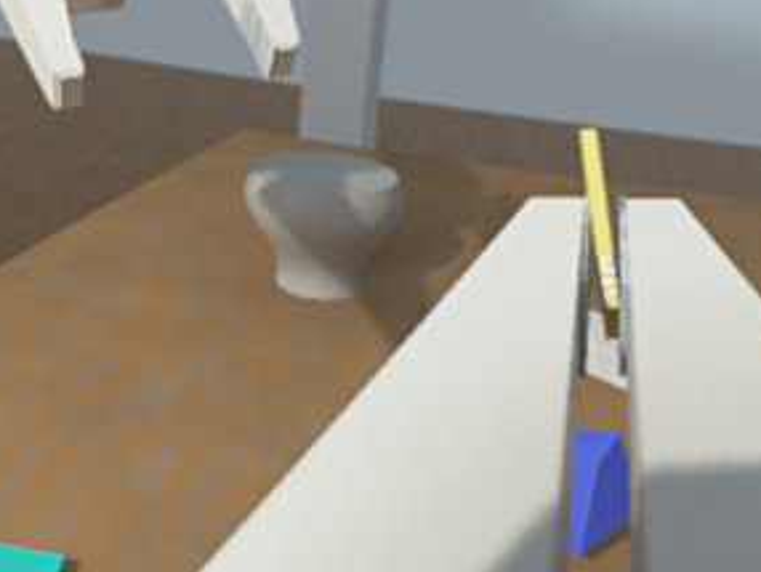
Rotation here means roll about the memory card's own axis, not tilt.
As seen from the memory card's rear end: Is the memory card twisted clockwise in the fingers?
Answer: no
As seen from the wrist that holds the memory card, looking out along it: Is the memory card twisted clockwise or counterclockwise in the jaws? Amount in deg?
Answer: counterclockwise, 8°
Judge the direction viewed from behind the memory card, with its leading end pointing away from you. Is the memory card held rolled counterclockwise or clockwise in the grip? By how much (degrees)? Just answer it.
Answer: counterclockwise, 8°
